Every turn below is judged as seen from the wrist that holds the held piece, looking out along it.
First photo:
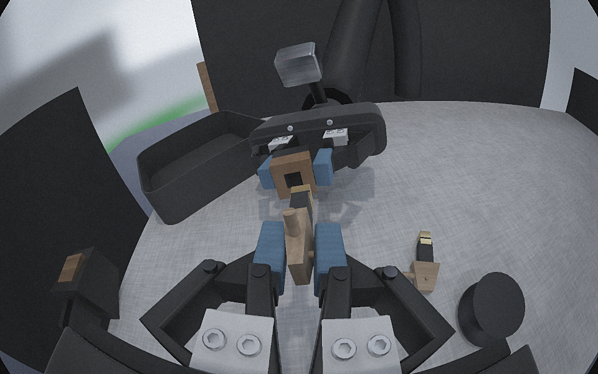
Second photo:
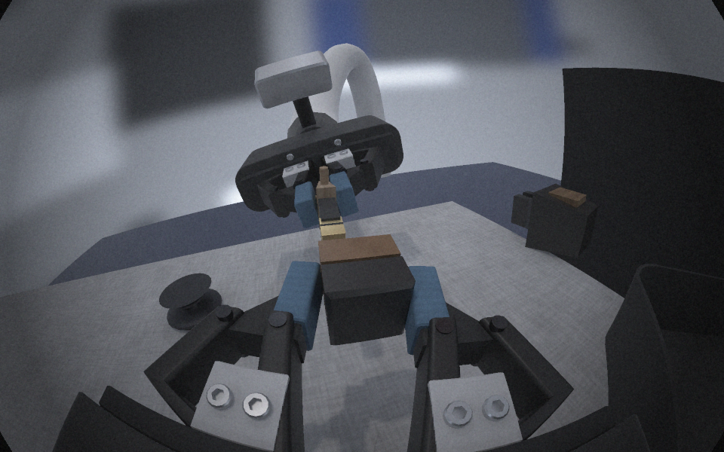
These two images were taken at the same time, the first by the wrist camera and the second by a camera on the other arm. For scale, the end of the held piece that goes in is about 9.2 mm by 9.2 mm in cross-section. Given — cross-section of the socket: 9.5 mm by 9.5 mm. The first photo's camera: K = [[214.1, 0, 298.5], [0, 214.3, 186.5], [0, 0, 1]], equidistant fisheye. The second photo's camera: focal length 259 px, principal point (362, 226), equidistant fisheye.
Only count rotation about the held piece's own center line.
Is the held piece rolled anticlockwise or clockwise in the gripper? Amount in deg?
Anticlockwise, 13°
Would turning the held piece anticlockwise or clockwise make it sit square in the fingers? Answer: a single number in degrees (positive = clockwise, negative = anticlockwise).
13
